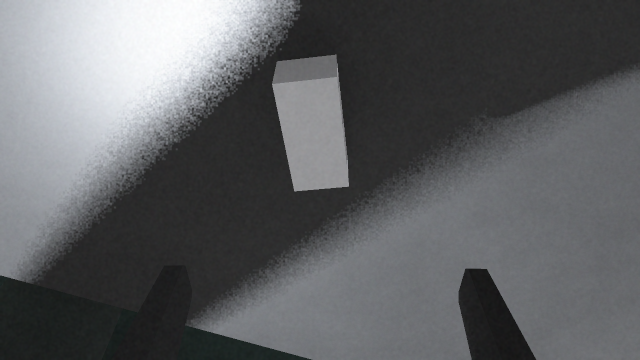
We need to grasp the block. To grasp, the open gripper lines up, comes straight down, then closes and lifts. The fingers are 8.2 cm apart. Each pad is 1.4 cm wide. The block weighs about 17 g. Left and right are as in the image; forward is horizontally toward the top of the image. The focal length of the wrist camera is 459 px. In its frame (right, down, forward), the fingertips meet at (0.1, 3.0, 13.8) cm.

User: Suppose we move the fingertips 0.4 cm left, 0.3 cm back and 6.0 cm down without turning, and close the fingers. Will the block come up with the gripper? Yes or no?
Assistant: Yes

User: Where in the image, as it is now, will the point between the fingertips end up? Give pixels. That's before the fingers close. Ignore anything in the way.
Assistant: (316, 168)

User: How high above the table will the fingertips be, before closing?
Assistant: 0.9 cm

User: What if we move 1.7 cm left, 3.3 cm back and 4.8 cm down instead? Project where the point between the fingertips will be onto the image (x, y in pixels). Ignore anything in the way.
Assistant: (285, 241)

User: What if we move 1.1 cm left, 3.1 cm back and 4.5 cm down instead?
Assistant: (299, 241)

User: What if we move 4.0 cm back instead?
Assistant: (324, 352)

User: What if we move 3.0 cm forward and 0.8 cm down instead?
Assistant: (325, 184)
